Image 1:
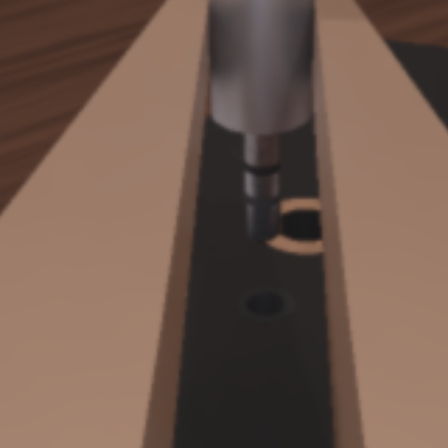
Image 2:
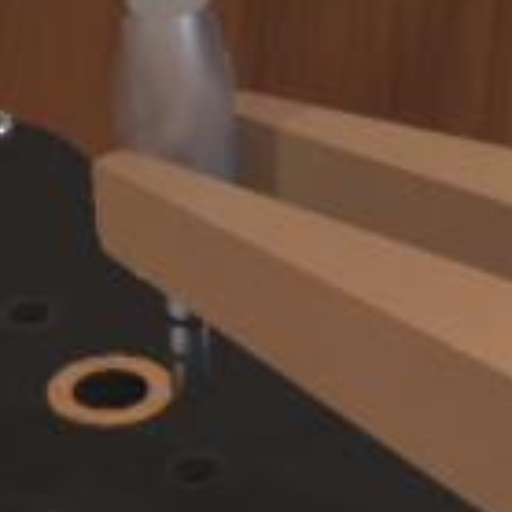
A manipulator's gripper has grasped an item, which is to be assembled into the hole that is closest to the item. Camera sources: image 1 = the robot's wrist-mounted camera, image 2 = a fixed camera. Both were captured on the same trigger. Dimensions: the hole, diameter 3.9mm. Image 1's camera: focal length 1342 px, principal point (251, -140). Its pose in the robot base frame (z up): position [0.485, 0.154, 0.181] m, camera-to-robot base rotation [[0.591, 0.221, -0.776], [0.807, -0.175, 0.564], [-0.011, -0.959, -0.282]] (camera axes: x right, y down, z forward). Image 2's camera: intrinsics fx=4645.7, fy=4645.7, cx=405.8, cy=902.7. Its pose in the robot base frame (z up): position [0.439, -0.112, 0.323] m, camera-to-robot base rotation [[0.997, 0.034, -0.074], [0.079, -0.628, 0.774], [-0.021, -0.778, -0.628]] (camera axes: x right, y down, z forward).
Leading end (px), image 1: (263, 235)
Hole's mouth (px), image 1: (265, 304)
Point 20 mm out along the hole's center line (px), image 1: (264, 127)
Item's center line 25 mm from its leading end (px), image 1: (260, 5)
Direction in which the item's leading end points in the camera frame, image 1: [0.01, 0.96, 0.28]
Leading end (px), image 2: (191, 394)
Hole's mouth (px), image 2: (196, 470)
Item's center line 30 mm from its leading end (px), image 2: (172, 85)
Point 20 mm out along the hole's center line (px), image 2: (185, 273)
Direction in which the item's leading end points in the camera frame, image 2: [0.02, 0.78, 0.63]
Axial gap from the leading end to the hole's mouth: 8.0 mm
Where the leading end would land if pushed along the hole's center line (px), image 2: (195, 471)
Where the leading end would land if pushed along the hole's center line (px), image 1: (264, 304)
